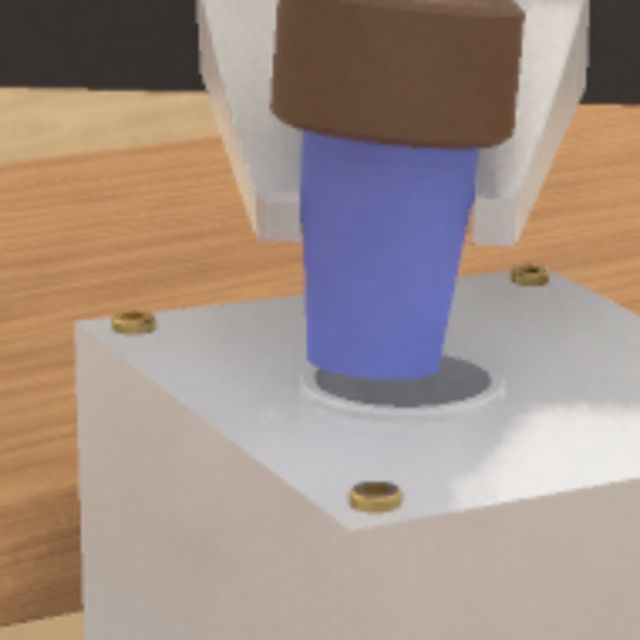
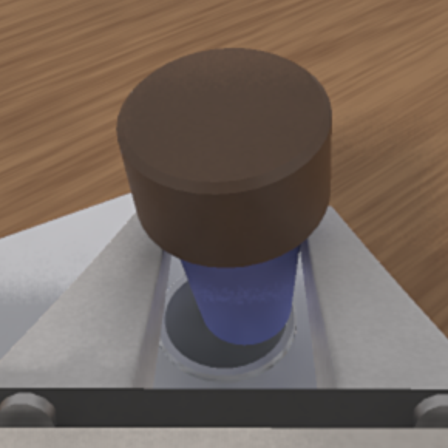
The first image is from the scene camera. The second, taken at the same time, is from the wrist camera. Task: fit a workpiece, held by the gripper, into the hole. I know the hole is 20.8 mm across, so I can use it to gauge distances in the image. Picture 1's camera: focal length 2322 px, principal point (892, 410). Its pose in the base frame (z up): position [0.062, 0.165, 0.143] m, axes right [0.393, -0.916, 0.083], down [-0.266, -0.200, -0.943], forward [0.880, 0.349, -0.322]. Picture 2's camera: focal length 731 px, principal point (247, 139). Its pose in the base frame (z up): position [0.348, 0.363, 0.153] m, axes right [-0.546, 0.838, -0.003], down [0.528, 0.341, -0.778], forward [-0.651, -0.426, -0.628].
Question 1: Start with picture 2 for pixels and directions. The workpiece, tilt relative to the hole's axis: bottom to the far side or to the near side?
far side
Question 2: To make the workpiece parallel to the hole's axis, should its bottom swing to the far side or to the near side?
near side
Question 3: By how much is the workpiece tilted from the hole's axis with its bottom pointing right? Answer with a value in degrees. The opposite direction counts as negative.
4
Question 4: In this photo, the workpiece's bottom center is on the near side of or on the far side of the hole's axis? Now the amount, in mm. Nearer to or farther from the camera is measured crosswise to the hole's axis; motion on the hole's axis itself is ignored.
1 mm to the far side
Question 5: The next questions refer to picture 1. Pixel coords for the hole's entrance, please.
(403, 378)
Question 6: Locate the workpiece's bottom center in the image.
(373, 363)
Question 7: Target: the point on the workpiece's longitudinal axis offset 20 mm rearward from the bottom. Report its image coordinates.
(386, 197)
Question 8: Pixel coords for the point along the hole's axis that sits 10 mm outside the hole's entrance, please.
(404, 298)
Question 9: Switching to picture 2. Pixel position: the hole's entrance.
(225, 315)
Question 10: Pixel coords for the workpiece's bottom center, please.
(246, 304)
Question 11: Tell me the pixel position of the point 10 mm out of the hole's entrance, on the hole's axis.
(224, 276)
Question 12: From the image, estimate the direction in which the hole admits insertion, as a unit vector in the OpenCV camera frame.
[0.00, 0.78, 0.63]
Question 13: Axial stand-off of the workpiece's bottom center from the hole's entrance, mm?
2 mm
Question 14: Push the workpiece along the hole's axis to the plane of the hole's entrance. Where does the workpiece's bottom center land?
(246, 312)
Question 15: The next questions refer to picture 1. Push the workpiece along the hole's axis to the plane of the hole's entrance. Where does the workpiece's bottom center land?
(373, 379)
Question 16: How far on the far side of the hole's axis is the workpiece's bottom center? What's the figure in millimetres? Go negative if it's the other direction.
-1
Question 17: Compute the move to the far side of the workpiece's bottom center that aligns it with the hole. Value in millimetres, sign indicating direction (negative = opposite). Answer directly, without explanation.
1
